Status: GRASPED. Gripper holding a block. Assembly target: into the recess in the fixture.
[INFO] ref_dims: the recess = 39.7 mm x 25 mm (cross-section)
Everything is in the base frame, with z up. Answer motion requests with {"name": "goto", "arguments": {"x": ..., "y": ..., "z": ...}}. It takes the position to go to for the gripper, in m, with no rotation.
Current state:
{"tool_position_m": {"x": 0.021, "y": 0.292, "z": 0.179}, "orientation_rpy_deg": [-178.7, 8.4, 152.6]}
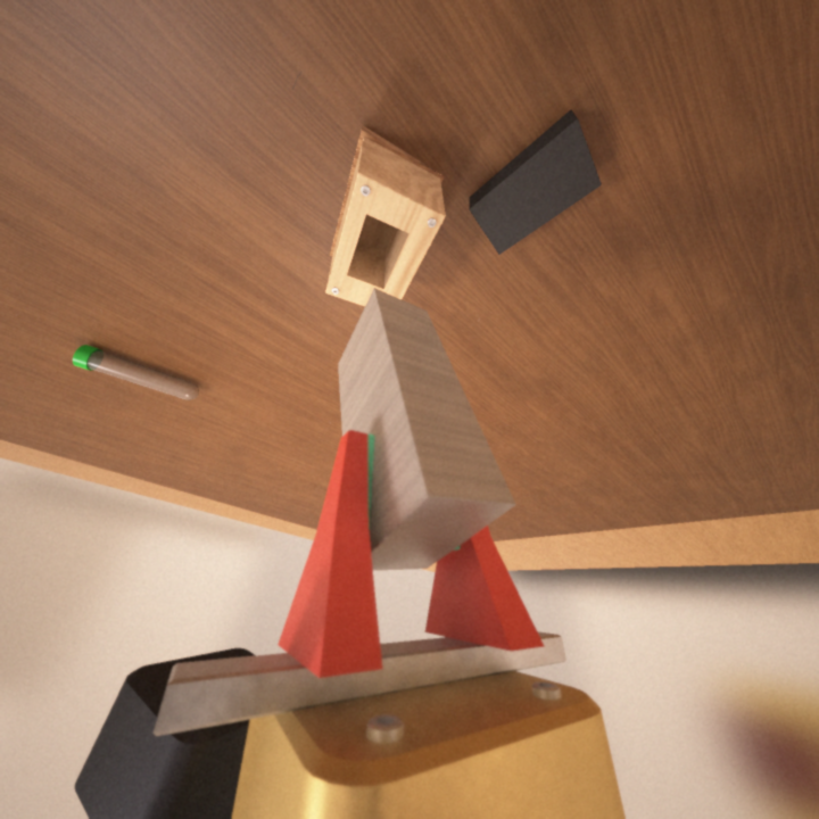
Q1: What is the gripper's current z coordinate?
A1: 0.179 m
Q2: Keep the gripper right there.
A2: {"name": "goto", "arguments": {"x": 0.021, "y": 0.292, "z": 0.179}}
